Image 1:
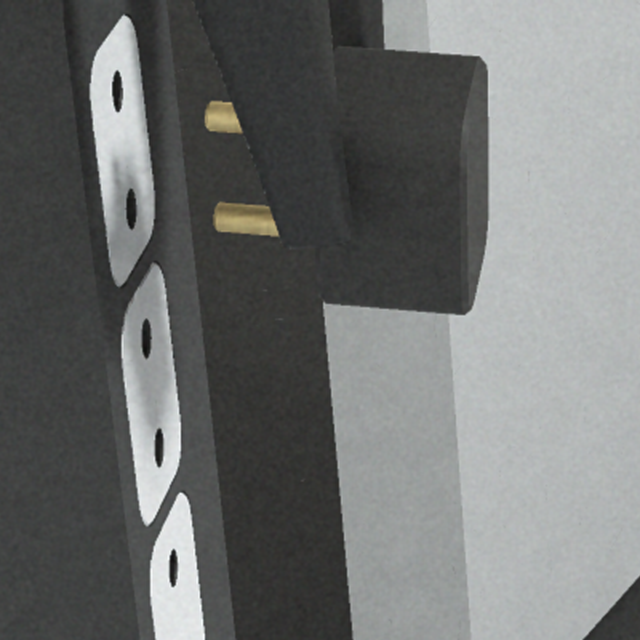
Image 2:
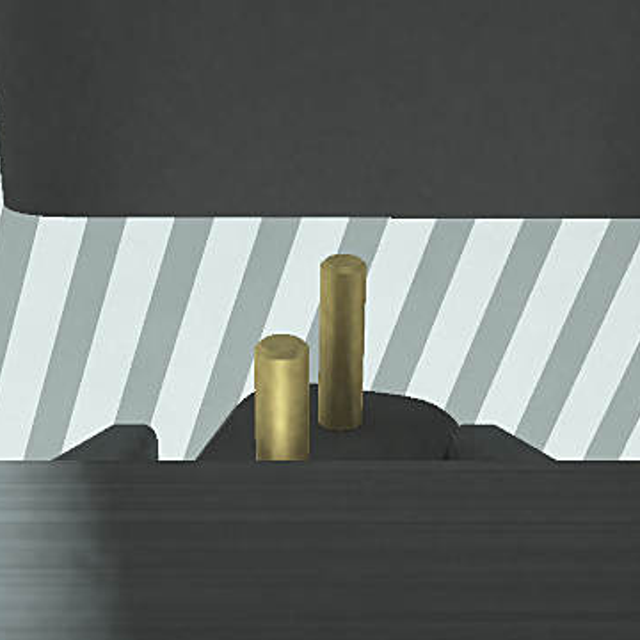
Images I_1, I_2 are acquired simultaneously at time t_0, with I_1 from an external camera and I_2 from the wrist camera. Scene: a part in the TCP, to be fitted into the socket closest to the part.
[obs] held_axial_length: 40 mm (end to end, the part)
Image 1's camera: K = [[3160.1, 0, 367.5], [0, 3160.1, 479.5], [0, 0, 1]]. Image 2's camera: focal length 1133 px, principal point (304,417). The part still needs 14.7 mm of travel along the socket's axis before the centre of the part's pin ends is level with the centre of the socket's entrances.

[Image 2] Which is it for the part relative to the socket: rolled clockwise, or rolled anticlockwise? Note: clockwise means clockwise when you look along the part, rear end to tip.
anticlockwise

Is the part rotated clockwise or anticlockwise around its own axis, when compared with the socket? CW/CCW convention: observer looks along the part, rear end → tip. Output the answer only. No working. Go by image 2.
anticlockwise

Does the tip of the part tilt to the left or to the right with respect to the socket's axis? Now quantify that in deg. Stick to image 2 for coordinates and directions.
0°

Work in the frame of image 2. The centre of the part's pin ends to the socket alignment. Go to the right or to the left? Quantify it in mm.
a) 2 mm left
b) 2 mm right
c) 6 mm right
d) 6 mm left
c

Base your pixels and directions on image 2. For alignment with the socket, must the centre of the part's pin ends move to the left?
no

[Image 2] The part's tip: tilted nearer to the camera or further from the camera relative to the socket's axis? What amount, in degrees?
nearer, 5°

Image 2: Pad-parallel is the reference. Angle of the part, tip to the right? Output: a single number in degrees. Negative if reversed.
0

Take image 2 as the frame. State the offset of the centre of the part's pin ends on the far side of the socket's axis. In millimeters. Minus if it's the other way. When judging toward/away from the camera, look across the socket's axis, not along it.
0

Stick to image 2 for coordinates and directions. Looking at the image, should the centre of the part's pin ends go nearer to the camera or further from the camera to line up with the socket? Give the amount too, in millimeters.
0 mm

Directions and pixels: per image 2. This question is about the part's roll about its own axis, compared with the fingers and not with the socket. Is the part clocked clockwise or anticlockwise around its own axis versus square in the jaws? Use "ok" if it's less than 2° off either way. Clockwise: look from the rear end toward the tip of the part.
anticlockwise
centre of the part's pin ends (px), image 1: (211,166)
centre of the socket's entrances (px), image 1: (124,150)
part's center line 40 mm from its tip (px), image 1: (477,187)
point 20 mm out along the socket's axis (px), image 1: (253,149)
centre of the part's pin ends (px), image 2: (315,297)
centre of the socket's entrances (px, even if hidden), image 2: (387,123)
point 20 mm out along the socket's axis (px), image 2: (379,358)
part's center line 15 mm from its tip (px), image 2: (313,449)
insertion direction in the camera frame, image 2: [0.00, -0.92, -0.39]
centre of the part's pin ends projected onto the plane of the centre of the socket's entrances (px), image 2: (316,122)
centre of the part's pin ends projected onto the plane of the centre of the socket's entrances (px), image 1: (116,167)
